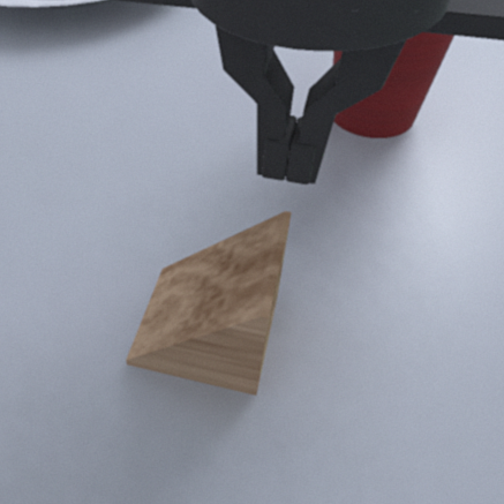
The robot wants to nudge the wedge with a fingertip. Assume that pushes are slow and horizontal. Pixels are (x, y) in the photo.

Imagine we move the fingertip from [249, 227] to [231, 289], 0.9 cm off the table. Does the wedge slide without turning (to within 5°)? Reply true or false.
true
